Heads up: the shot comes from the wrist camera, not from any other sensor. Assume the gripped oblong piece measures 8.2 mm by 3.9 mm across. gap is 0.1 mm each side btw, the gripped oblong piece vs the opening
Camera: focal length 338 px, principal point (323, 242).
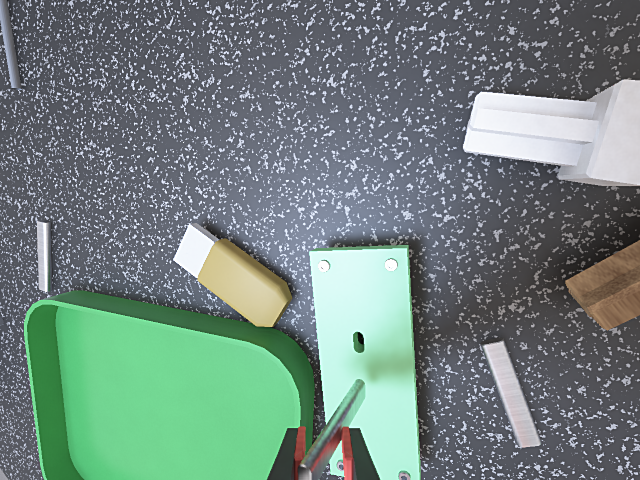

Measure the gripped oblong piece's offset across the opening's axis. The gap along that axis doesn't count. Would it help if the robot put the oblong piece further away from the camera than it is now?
No
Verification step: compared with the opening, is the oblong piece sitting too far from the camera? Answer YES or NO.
YES
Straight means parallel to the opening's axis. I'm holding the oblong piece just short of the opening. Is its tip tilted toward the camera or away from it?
Toward the camera.
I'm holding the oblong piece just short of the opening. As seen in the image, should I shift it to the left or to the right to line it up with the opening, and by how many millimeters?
To the left, 7.1 mm
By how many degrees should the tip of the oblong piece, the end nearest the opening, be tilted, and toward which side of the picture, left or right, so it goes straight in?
7° to the left
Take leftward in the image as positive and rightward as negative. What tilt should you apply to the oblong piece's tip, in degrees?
7°
